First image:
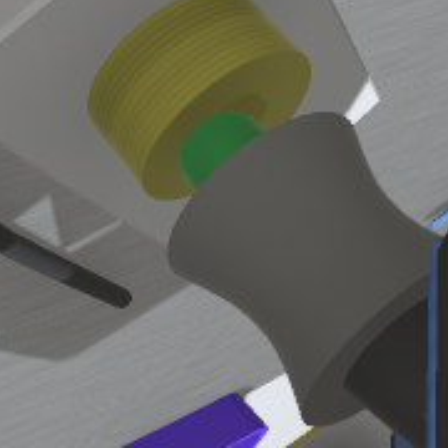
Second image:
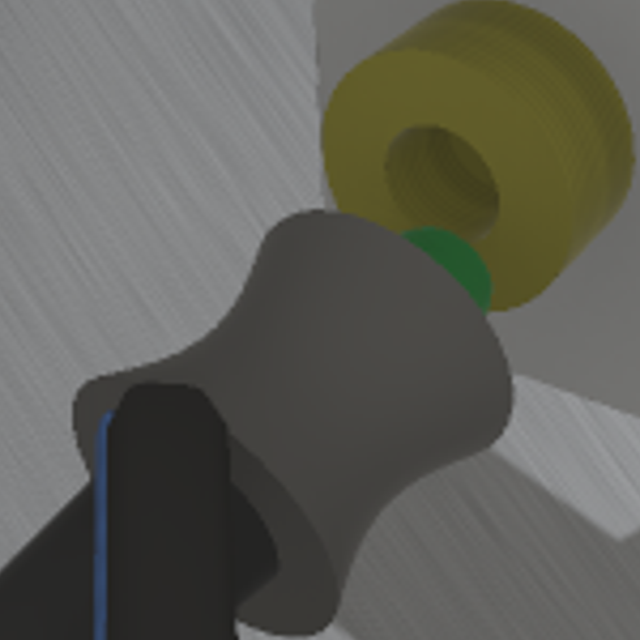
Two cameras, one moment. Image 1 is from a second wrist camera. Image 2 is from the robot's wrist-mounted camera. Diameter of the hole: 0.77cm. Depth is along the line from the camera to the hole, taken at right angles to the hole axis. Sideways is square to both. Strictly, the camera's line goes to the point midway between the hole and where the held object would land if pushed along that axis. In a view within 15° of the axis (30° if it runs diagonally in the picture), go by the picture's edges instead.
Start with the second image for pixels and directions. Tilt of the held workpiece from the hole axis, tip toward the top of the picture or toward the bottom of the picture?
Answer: up
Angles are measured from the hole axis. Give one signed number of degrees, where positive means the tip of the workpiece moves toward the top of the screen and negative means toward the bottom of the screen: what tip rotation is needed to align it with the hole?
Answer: -3.4
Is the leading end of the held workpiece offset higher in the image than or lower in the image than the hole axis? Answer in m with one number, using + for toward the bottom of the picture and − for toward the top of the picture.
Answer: 0.0039
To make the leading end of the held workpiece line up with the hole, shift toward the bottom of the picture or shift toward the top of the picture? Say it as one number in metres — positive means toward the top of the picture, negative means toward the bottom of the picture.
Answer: 0.0039
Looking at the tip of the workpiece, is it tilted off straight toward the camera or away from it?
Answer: Toward
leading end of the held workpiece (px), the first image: [212, 140]
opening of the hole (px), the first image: [229, 128]
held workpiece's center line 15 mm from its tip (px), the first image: [340, 280]
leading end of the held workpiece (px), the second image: [447, 270]
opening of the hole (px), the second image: [440, 186]
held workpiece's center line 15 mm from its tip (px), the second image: [280, 436]
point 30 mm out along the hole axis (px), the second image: [55, 484]
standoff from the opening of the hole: 0.0017 m
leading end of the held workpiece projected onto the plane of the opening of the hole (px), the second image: [463, 255]
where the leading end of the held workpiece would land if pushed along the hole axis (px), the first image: [198, 125]
